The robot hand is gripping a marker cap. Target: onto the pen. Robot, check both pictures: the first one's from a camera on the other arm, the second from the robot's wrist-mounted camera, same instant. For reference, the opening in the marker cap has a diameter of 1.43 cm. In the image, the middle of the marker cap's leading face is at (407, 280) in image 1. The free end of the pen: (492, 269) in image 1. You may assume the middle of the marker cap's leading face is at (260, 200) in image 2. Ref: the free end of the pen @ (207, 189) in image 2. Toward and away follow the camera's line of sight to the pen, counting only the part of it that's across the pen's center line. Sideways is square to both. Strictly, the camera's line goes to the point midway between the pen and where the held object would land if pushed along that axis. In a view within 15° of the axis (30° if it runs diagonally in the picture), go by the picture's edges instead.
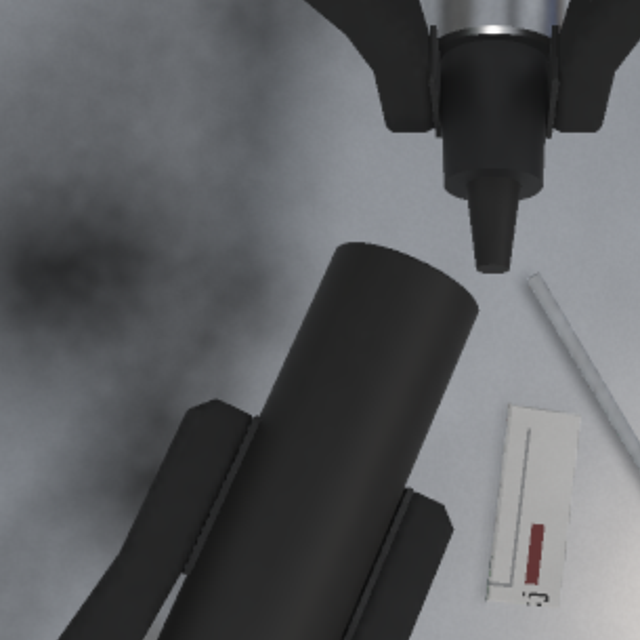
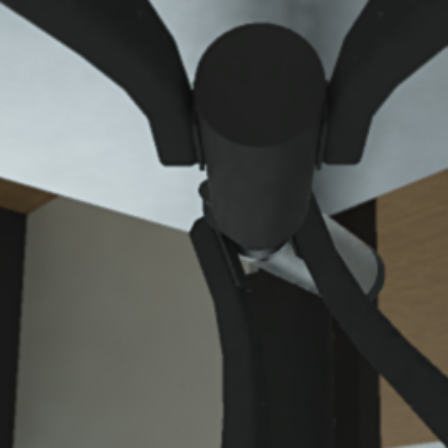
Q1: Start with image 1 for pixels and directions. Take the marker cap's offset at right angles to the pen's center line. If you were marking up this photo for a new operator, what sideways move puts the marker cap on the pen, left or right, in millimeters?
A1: Right, 9.7 mm

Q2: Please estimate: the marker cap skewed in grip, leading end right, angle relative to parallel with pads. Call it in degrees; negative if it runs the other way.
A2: 0

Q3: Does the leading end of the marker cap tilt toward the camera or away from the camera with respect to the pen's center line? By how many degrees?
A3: away, 3 deg

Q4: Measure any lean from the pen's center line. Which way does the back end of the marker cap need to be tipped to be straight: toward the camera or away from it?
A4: The back end needs to be tipped away from the camera.

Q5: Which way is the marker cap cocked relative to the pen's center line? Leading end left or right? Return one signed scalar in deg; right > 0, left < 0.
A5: +22

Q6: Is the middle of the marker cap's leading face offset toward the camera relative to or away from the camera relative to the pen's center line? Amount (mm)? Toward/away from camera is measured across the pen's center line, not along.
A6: toward, 8.0 mm

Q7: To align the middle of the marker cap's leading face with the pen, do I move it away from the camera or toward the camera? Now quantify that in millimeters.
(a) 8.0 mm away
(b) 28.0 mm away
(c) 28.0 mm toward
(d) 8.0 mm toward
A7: a
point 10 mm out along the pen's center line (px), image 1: (492, 352)
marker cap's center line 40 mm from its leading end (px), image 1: (258, 620)
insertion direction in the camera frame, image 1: [0.01, -0.98, 0.18]
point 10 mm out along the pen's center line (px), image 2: (184, 175)
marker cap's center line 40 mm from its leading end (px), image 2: (259, 103)
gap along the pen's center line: 3.7 mm
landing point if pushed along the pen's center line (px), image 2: (267, 205)
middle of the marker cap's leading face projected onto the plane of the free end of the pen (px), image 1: (408, 247)
